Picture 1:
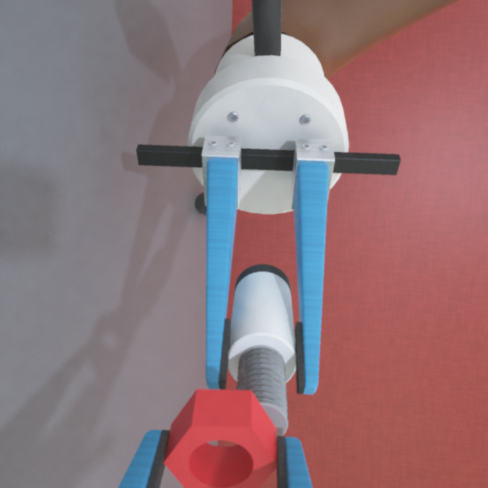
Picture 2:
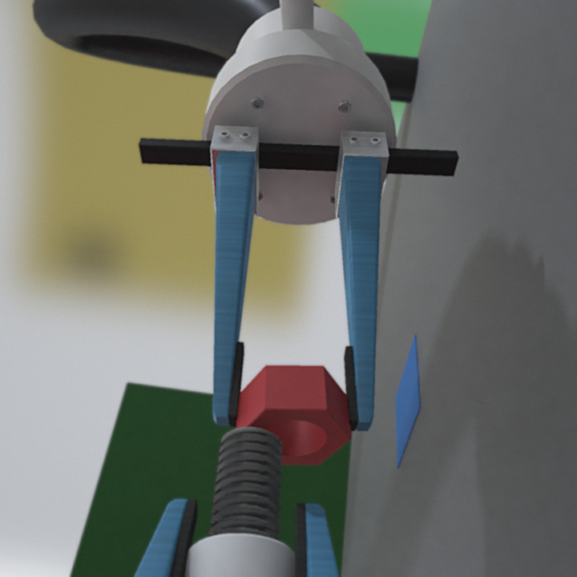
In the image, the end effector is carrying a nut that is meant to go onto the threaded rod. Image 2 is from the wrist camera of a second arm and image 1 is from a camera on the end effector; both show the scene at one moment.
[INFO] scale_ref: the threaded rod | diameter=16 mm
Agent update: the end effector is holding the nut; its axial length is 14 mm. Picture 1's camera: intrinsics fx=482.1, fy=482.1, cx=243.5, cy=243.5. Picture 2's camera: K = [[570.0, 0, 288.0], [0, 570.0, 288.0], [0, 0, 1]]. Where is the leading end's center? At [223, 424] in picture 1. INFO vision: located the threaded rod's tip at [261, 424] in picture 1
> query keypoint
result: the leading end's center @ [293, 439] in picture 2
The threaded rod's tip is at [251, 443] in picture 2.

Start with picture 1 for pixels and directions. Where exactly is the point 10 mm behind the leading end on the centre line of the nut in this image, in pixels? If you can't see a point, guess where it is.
[221, 453]
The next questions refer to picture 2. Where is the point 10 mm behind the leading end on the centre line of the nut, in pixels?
[293, 406]
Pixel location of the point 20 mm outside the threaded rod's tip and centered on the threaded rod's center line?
[256, 379]
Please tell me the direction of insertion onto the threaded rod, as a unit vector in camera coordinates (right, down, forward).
[-0.02, 0.68, -0.73]
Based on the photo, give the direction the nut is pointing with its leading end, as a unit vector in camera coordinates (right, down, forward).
[0.01, 0.68, -0.73]
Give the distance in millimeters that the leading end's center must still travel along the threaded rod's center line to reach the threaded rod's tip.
1.3 mm
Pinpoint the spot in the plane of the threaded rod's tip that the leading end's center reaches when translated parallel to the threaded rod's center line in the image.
[293, 443]
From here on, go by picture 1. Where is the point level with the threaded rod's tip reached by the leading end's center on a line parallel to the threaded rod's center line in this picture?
[223, 421]
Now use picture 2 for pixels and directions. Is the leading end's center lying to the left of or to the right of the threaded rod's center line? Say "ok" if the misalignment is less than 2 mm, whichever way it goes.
right
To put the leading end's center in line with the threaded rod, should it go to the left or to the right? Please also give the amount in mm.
left, 10.6 mm
